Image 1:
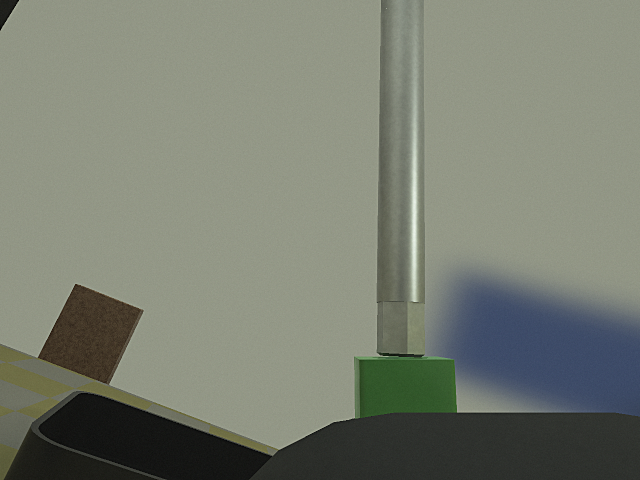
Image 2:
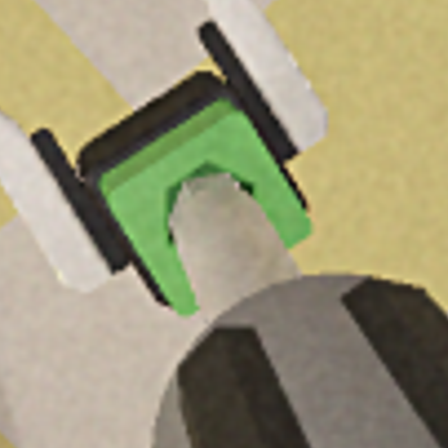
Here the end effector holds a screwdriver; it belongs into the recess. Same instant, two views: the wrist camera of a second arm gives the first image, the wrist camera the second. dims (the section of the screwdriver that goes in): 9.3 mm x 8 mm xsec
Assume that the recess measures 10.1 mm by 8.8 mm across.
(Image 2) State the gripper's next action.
Roll the screwdriver 23° counterclockwise, as seen from its tail end. Then guide it straight in.
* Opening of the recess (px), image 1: [400, 357]
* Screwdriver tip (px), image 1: [400, 356]
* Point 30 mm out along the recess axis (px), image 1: [396, 204]
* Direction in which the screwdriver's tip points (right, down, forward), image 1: [-0.04, 0.98, -0.20]
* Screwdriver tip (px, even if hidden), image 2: [211, 213]
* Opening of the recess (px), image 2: [211, 214]
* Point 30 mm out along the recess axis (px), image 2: [251, 267]
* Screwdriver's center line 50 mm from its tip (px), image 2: [268, 327]
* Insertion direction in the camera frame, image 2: [-0.14, 0.05, 0.99]
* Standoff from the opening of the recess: 0 mm
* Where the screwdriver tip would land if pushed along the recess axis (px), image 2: [211, 213]
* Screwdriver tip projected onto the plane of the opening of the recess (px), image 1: [400, 357]
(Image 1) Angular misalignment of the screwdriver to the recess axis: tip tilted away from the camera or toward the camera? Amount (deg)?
Toward, 1°
